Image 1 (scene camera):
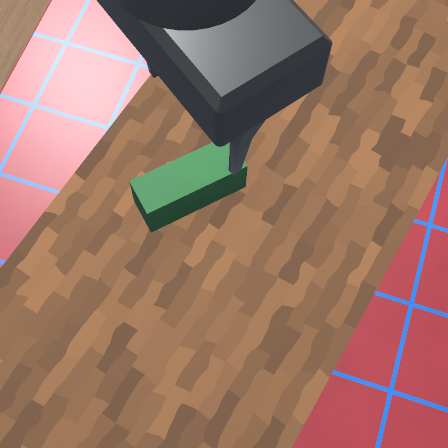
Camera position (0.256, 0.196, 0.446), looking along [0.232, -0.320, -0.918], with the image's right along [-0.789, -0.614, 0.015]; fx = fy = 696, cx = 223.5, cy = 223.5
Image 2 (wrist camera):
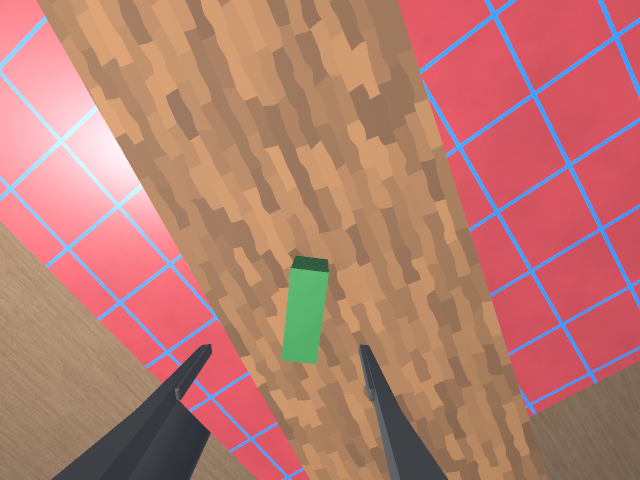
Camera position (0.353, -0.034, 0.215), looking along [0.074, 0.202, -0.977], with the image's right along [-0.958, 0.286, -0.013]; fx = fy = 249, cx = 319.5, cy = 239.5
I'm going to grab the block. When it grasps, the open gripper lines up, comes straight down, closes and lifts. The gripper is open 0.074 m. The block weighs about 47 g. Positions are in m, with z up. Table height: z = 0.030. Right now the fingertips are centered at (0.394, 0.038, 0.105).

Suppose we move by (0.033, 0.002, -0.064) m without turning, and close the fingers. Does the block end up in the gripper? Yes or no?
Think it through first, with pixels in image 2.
Open fingertips: (209, 307) and (306, 306)
Their height above the table: 0.011 m
Way in: a finger hits the block at (306, 316).
Answer: No

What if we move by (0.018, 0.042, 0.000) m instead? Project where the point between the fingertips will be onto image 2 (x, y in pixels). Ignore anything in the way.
(278, 422)

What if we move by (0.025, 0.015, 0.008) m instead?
(243, 396)

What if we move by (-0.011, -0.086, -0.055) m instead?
(272, 177)
